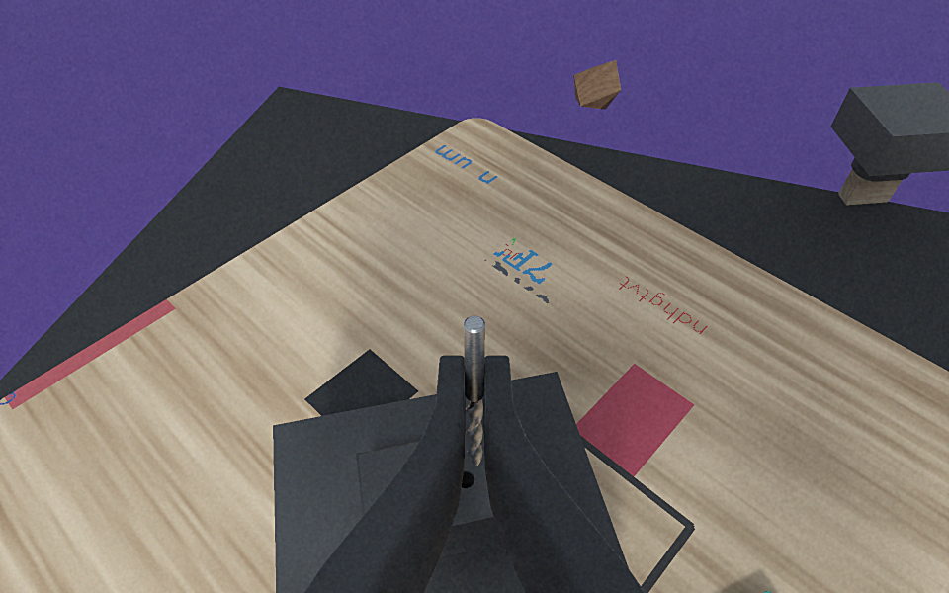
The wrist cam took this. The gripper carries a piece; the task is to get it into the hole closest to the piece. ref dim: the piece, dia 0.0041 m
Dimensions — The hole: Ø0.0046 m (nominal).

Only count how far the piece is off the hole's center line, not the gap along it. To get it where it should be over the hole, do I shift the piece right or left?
left
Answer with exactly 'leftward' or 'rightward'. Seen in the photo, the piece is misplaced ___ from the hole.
rightward
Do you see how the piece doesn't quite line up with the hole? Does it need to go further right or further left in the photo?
It needs to go further left.
